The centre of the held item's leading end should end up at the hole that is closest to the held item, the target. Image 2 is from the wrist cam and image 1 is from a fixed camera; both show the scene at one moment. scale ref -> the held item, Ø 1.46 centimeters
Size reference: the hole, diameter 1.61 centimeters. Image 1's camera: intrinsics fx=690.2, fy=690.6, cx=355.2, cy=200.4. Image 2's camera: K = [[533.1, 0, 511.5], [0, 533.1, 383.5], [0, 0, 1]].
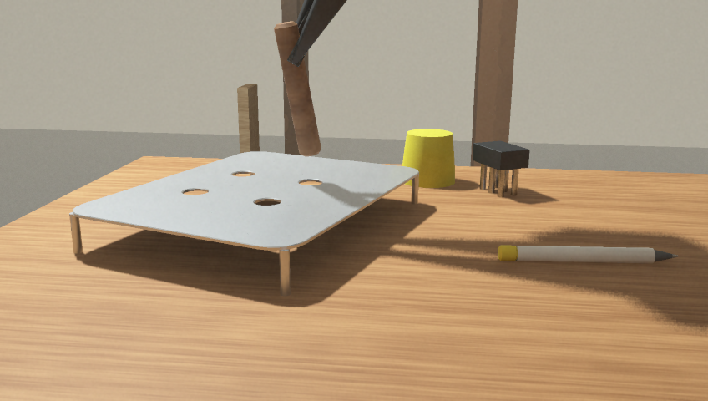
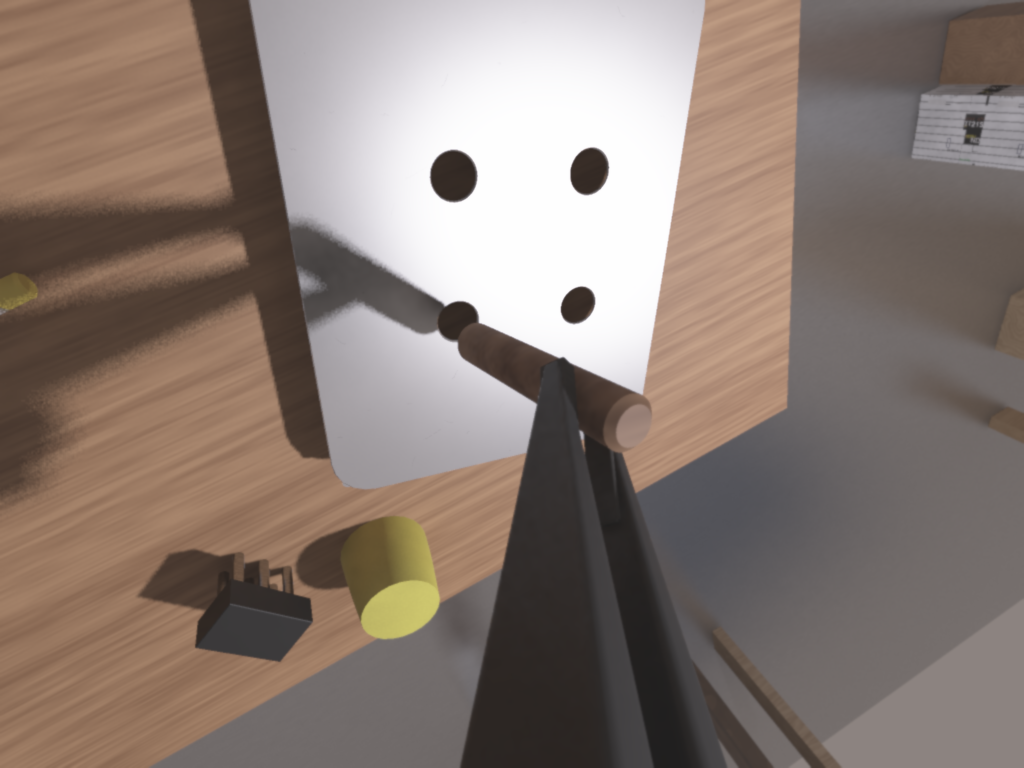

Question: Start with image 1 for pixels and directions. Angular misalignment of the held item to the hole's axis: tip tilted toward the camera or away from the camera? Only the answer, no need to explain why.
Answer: away

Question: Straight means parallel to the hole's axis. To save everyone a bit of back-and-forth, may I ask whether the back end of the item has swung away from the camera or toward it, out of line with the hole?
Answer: Toward

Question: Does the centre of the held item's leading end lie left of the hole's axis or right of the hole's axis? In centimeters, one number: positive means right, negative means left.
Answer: 0.0

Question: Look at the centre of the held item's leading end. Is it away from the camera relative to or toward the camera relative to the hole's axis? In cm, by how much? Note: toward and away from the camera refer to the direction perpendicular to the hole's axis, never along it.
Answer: 0.0 cm

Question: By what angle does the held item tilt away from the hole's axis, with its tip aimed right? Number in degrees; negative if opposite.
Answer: 10

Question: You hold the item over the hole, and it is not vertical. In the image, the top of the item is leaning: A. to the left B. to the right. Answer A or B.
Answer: A
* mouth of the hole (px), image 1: (310, 181)
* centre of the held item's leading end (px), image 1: (311, 153)
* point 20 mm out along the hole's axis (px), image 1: (310, 152)
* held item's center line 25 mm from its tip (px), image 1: (303, 116)
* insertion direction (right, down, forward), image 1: [-0.01, 0.96, 0.27]
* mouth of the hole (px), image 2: (458, 321)
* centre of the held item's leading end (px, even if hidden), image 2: (473, 341)
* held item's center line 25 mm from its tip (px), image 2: (508, 359)
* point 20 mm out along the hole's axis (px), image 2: (475, 342)
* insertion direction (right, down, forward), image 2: [-0.39, -0.45, 0.80]
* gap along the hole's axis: 1.9 cm
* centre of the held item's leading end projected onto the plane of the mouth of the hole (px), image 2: (457, 322)
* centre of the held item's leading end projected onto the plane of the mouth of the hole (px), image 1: (311, 181)
